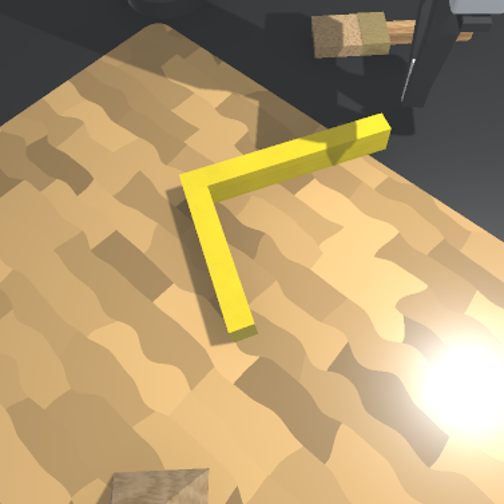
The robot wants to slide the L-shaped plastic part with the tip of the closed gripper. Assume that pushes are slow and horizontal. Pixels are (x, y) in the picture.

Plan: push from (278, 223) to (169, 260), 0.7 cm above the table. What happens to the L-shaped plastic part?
It slides, and turns clockwise by about 15° (seen from above).
